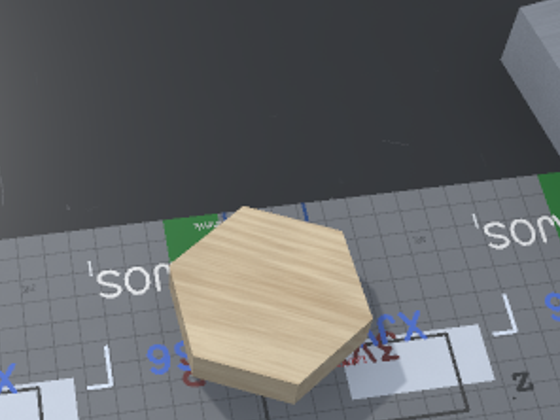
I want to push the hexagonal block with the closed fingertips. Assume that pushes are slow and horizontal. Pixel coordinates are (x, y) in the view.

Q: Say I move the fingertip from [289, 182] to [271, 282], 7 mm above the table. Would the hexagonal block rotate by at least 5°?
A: No.
